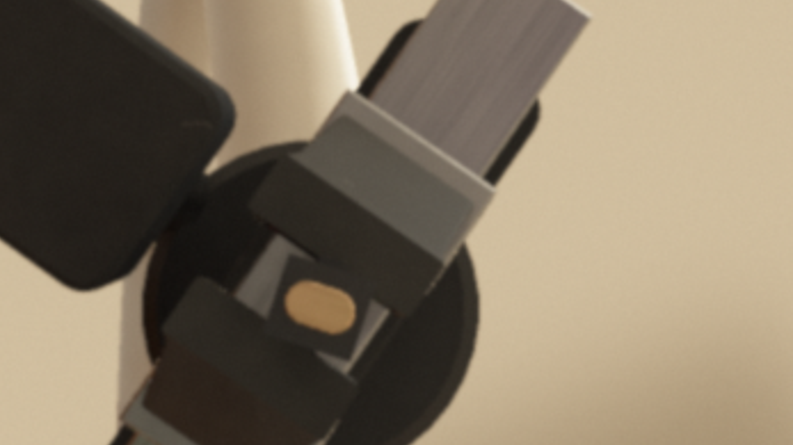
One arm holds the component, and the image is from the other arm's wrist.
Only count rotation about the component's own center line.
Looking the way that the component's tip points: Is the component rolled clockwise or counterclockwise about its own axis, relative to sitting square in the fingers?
clockwise
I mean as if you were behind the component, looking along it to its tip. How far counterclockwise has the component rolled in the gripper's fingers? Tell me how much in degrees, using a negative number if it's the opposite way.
-16.3
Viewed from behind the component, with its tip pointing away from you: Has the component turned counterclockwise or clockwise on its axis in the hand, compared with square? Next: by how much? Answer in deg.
16.3° clockwise
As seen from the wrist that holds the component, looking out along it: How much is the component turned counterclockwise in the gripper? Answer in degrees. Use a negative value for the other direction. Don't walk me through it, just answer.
-16.3
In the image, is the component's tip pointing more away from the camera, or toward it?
toward
